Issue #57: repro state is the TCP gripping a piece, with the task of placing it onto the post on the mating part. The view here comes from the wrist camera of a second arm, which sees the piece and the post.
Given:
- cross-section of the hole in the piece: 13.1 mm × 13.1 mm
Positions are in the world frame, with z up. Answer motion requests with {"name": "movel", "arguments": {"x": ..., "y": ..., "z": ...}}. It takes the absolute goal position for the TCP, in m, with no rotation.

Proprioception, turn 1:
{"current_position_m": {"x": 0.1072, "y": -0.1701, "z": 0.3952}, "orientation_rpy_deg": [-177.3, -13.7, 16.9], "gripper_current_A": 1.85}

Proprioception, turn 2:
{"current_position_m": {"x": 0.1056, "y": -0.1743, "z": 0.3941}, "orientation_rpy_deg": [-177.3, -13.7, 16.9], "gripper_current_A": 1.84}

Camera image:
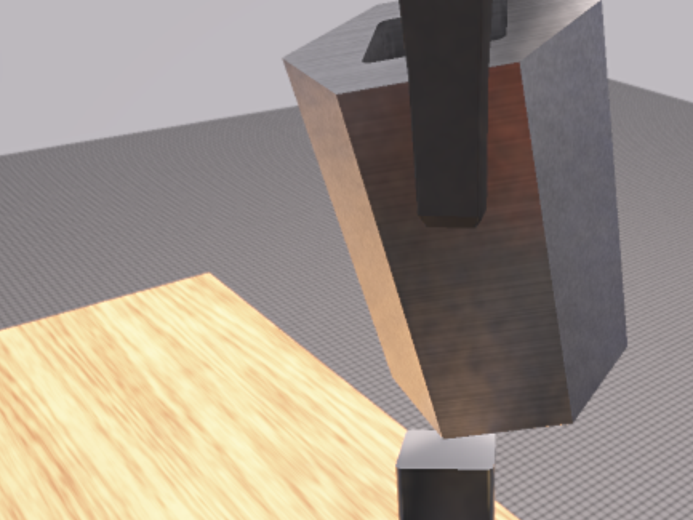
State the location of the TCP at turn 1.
{"x": 0.1072, "y": -0.1701, "z": 0.3952}
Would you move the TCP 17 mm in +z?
{"name": "movel", "arguments": {"x": 0.1056, "y": -0.1743, "z": 0.4111}}
